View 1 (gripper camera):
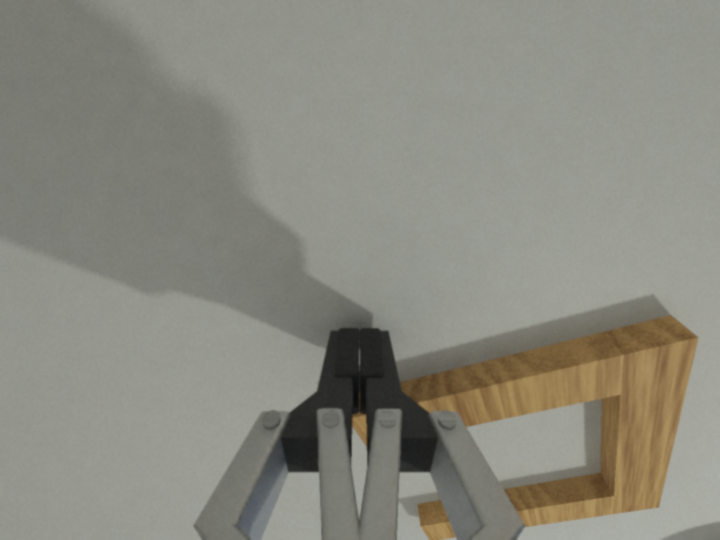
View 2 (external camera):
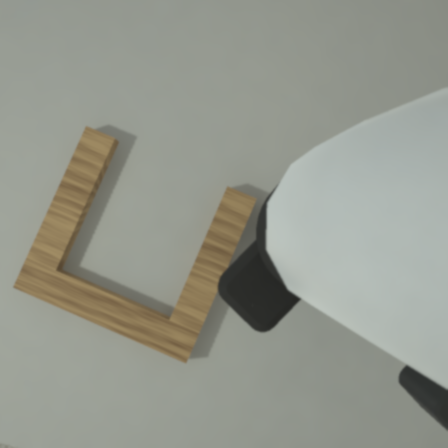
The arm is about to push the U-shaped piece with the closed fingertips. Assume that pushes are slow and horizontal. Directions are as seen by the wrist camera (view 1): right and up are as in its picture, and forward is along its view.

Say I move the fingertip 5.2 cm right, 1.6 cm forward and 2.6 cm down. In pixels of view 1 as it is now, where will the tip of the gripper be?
(485, 400)

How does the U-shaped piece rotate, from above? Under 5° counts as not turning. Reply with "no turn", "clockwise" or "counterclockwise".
no turn

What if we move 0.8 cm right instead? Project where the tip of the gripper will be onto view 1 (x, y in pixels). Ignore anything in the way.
(382, 347)

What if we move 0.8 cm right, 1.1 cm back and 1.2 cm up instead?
(382, 318)

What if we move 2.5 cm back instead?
(359, 368)
